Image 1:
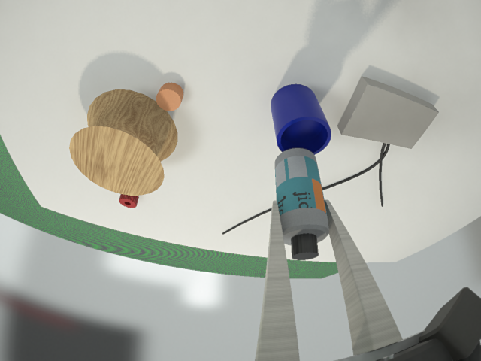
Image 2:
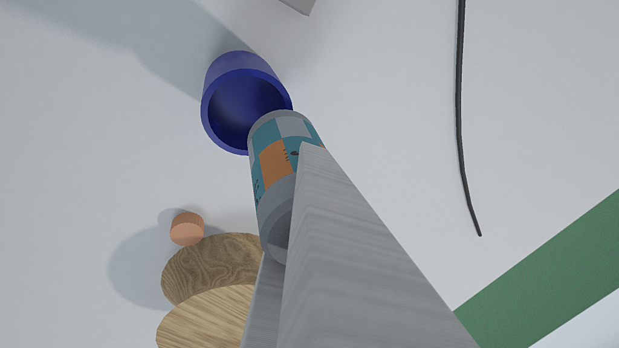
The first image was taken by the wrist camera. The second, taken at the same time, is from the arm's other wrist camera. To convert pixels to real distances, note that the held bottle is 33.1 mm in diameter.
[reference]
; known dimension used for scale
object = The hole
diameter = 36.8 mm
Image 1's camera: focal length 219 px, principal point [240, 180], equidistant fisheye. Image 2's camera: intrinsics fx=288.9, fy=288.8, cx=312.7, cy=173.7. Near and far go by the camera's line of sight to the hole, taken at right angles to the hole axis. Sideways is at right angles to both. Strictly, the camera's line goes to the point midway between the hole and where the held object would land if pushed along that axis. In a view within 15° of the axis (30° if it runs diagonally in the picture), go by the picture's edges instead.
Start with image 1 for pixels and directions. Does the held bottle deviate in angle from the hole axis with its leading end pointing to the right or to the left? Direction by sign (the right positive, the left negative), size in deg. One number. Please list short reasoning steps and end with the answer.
Leading end at [295, 161]
50 mm back along its center line: [302, 219]
If it were straight, that would be at [305, 219]
The difference has a component of 3.6 px to the left
At about 1.51 px/mm, that's 3.6 / 1.51 = 2.4 mm
Its tail end leans asin(2.4 / 50) = 3° that way, so its leading end points to the right
Answer: 3

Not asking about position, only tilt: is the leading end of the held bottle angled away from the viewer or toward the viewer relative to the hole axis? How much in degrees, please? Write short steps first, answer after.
Leading end at [295, 161]
50 mm back along its center line: [302, 219]
If it were straight, that would be at [305, 219]
The difference has a component of 0.7 px toward the viewer
At about 0.64 px/mm, that's 0.7 / 0.64 = 1.1 mm
Its tail end leans asin(1.1 / 50) = 1° that way, so its leading end points away from the viewer
Answer: away, 1°

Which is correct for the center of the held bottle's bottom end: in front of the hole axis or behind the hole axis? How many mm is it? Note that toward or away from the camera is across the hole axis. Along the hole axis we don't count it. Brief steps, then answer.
Image 1: leading end at [295, 161], hole at [304, 139]
Image 2: leading end at [282, 140], hole at [248, 115]
Let g be the gap along the axis, d the offset away from image 1's camera, and s the offset to the right in image 1
s ≈ -11.1 mm
In image 1 it looks 14.8 mm out along the axis: 0.71 g + 0.7 d + 0.03 s = 14.8
In image 2 it looks 12.7 mm across the axis (right is positive): 0.99 d + 0.11 s = 12.7
Solving: g = 7.5 mm, d = 14.1 mm
Answer: behind, 14.1 mm

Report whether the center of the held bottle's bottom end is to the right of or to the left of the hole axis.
left

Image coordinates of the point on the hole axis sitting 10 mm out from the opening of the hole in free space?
[307, 148]

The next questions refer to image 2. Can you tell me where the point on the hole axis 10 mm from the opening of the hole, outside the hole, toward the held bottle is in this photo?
[250, 123]

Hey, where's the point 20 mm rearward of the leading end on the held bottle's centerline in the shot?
[289, 162]

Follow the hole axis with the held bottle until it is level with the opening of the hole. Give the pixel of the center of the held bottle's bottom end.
[279, 133]

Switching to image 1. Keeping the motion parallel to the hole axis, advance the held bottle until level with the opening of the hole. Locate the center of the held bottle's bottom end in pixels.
[293, 154]
